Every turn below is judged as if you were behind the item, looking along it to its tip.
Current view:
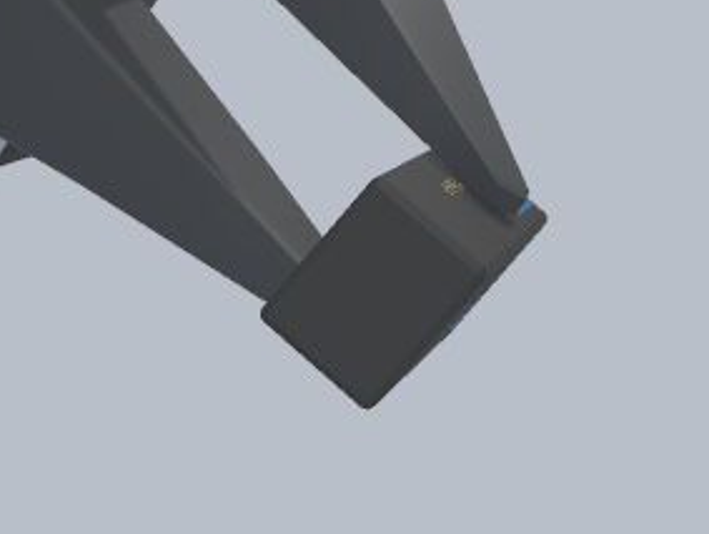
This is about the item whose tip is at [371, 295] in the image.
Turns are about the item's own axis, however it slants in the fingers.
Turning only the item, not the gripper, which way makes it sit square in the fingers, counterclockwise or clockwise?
clockwise
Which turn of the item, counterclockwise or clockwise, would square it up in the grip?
clockwise
